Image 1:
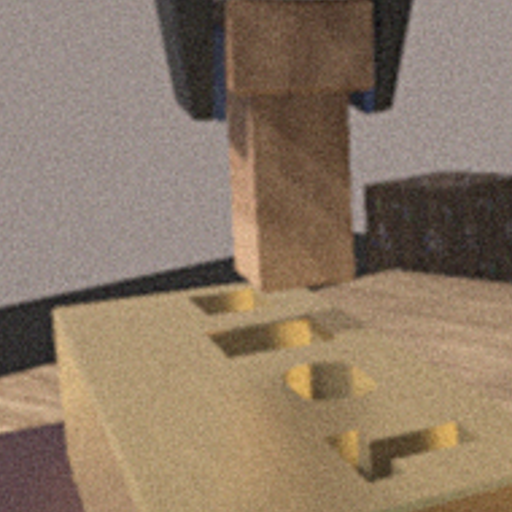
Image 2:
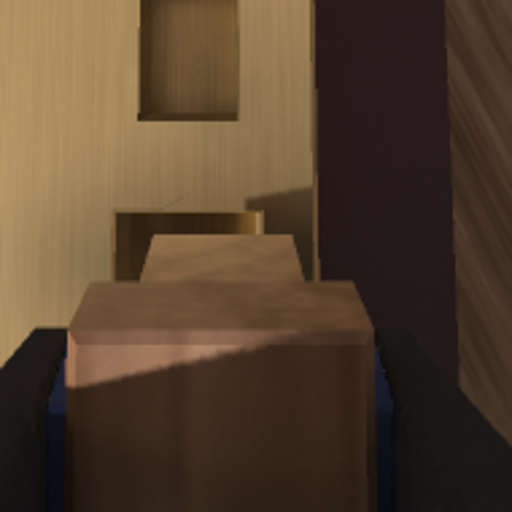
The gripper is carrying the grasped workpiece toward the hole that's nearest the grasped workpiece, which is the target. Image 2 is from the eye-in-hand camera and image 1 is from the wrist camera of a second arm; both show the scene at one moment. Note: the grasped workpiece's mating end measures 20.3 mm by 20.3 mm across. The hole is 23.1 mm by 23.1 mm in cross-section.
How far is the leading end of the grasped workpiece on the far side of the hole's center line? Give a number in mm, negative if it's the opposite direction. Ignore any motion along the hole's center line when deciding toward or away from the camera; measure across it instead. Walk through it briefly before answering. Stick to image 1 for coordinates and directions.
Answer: Tip at (294, 276), hole at (272, 335)
Gap along the axis ≈ 12.1 mm
Pushed straight in, it lands at (297, 330)
Its miss has a component of 2.2 px farther from the camera
Scale that way ≈ 1.15 px/mm
Offset = 2.2 / 1.15 = 1.9 mm
=> +1.9
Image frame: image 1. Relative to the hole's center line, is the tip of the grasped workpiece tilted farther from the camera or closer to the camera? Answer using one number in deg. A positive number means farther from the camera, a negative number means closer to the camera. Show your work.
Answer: If it were straight, the grasped workpiece would be seen about 78° from end-on
It's seen about 75° from end-on
Its rear end leans 78 - 75 = 3° closer to the camera, so its tip points farther from the camera
=> +3
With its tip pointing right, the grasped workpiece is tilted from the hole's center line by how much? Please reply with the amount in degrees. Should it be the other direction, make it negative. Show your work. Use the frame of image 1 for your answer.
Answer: Tip at (294, 276)
50 mm back along its center line: (284, 45)
If it were straight, that would be at (278, 45)
The difference has a component of 5.3 px right
At about 4.9 px/mm, that's 5.3 / 4.9 = 1.1 mm
Its rear end leans asin(1.1 / 50) = 1° that way, so its tip points left
=> -1
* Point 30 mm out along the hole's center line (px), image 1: (262, 198)
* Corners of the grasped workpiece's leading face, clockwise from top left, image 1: (240, 272), (321, 262), (349, 281), (263, 293)
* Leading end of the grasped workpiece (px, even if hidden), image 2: (222, 304)
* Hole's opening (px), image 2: (187, 290)
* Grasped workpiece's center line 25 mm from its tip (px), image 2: (222, 363)
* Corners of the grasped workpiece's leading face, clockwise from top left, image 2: (159, 238), (285, 238), (286, 371), (158, 371)
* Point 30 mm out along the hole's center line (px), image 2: (177, 338)
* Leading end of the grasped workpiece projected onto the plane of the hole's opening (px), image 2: (223, 287)
